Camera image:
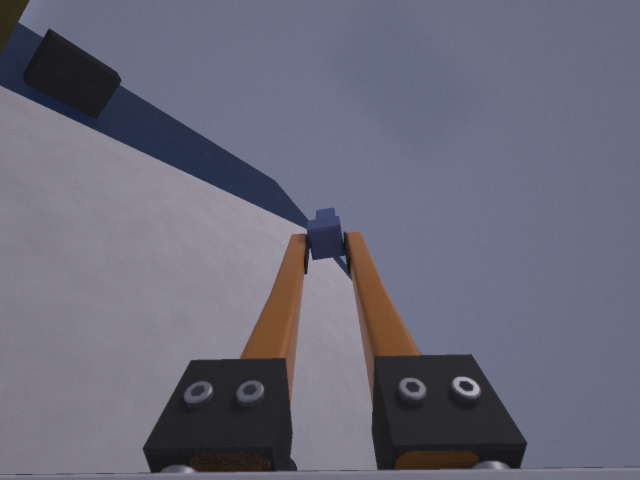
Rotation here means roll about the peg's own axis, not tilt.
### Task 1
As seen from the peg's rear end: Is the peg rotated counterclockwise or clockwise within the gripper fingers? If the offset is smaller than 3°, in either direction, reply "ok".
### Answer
counterclockwise
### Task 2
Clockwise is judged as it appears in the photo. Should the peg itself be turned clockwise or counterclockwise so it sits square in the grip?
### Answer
clockwise
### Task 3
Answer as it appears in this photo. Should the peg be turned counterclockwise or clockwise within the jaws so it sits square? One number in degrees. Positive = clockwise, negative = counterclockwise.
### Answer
+8
